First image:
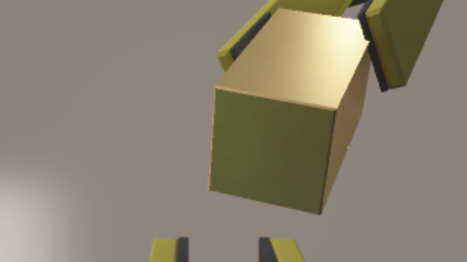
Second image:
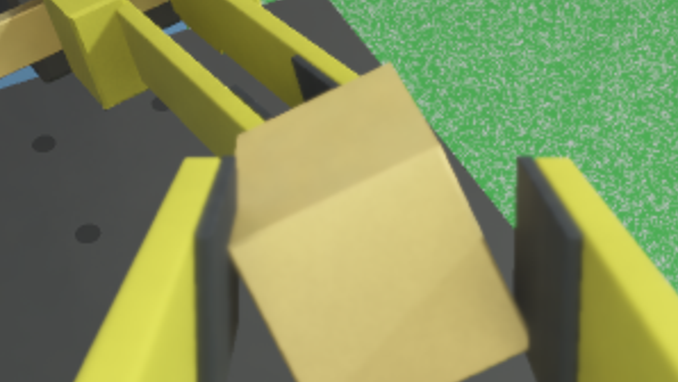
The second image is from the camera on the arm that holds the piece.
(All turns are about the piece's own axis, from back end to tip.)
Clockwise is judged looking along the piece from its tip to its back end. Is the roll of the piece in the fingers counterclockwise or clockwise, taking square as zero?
clockwise

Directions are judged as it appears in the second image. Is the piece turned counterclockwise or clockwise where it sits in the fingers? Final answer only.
counterclockwise

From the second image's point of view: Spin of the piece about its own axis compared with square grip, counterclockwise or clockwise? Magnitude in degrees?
counterclockwise, 26 degrees

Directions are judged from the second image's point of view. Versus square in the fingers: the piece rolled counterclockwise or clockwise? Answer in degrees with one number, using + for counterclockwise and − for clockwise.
26
